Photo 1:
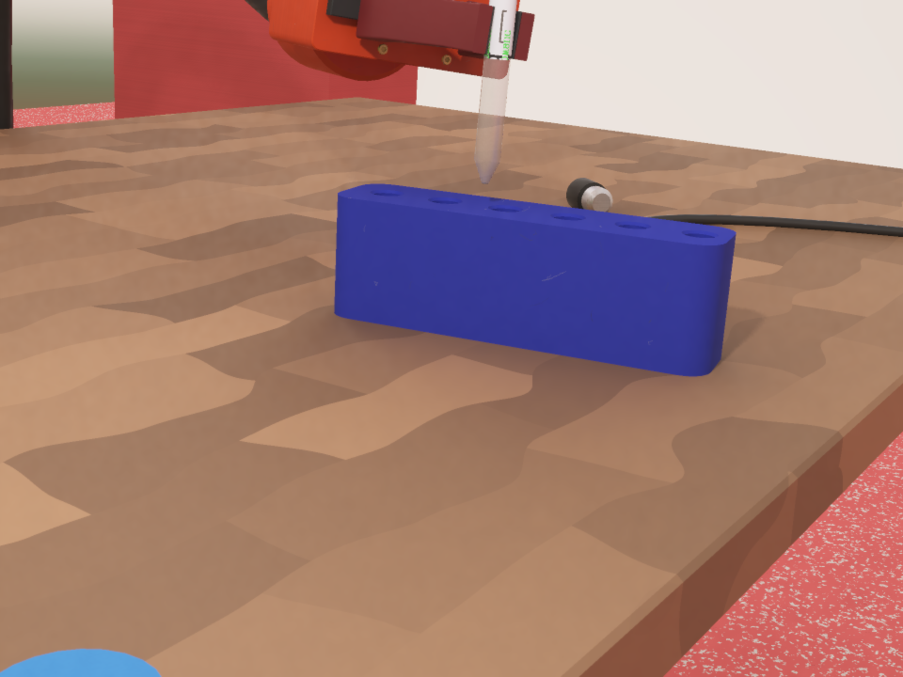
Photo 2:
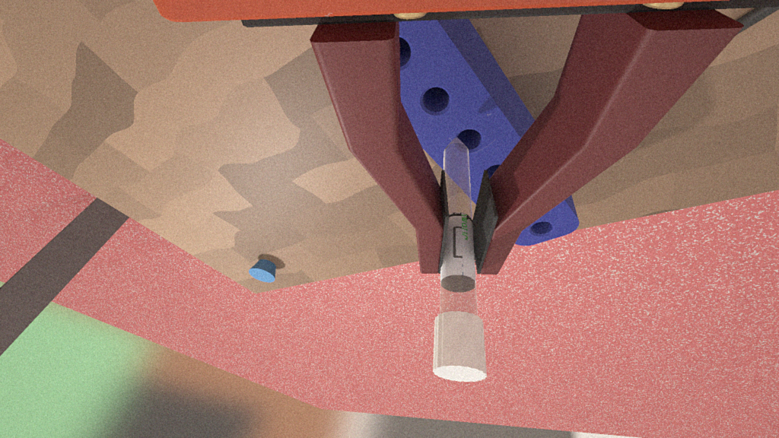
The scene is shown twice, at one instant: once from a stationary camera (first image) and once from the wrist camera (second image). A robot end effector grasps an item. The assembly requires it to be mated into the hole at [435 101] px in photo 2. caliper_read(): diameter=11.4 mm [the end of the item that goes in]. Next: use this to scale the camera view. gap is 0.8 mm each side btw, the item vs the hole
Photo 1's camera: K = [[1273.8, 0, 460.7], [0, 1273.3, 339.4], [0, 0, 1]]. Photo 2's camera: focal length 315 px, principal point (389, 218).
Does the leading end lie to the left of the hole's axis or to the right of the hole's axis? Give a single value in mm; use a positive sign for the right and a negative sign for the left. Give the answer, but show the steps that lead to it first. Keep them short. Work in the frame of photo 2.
Leading end at (455, 140), hole at (435, 101)
Gap along the axis ≈ 9.9 mm
Pushed straight in, it lands at (456, 128)
Its miss has a component of 23.6 px to the right
Scale that way ≈ 2.03 px/mm
Offset = 23.6 / 2.03 = 11.6 mm
Final answer: 11.6
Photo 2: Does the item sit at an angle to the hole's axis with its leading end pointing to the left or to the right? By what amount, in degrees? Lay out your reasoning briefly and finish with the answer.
Leading end at (455, 140)
50 mm back along its center line: (457, 215)
If it were straight, that would be at (451, 215)
The difference has a component of 5.8 px to the right
At about 2.61 px/mm, that's 5.8 / 2.61 = 2.2 mm
Its rear end leans asin(2.2 / 50) = 3° that way, so its leading end points to the left
Final answer: Left, 3 deg
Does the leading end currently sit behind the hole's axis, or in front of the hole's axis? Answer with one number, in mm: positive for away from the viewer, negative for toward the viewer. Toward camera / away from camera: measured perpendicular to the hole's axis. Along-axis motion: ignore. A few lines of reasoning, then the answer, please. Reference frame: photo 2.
Photo 2: leading end at (455, 140), hole at (435, 101)
Photo 1: leading end at (484, 183), hole at (445, 200)
Let g be the gap along the axis, d the offset away from photo 2's camera, and s the offset to the right in photo 2
s ≈ 11.6 mm
In photo 2 it looks 16.6 mm out along the axis: 0.48 g + 0.87 d - 0.06 s = 16.6
In photo 1 it looks 8.4 mm out along the axis: 0.98 g - 0.16 d + 0.08 s = 8.4
Solving: g = 10.0 mm, d = 14.4 mm
Final answer: 14.4
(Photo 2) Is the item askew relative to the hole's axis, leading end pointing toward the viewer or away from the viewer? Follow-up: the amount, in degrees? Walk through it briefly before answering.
If it were straight, the item would be seen about 35° from end-on
It's seen about 35° from end-on
Its rear end leans 35 - 35 = 0°
Final answer: 0 deg
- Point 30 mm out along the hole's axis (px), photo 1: (448, 132)
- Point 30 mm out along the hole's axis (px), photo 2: (430, 137)
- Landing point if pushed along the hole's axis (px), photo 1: (483, 205)
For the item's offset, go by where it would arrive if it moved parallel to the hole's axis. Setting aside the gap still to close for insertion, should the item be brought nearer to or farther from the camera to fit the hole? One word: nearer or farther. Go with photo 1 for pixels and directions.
farther
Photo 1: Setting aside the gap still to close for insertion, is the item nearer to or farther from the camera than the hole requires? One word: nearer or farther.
nearer
